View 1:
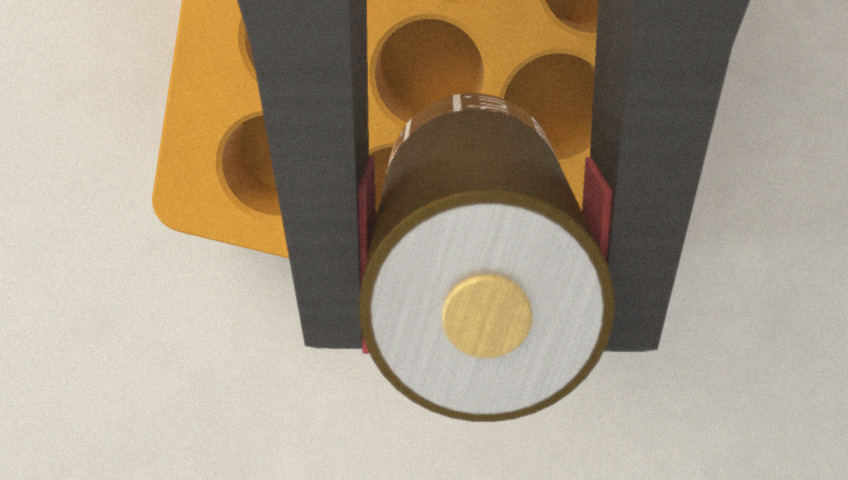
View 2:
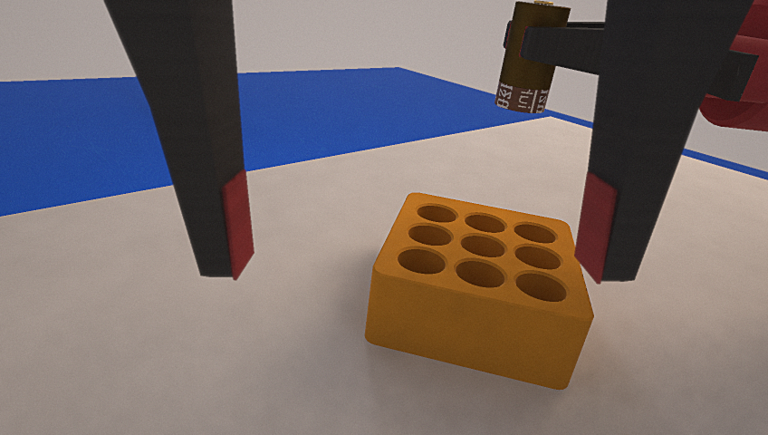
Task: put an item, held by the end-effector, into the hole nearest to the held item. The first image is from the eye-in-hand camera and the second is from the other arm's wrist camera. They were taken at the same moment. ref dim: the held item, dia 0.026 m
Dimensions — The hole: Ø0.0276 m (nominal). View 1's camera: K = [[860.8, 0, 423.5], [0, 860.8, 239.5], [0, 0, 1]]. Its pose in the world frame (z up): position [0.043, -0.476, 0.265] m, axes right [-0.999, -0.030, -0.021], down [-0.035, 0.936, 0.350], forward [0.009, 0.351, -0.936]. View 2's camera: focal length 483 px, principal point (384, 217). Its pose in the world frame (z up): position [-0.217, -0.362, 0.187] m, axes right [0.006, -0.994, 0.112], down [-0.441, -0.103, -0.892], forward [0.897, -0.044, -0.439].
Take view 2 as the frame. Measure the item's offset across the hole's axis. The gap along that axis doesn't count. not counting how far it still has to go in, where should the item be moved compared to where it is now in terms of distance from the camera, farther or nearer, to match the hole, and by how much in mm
farther, 8 mm

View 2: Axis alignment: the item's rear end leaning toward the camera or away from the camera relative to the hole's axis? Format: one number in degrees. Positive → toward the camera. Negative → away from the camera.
0

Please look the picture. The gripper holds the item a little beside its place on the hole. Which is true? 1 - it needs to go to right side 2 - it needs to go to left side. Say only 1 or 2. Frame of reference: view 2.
2

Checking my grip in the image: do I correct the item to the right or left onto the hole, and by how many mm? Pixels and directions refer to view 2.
Left, 2 mm
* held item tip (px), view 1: (471, 175)
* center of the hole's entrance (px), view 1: (429, 75)
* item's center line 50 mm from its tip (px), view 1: (486, 313)
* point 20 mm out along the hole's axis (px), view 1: (428, 90)
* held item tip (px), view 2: (518, 107)
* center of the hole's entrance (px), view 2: (483, 244)
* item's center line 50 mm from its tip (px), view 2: (543, 4)
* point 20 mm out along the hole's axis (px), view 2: (489, 215)
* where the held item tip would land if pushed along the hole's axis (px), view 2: (485, 250)
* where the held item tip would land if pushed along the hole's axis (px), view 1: (460, 77)
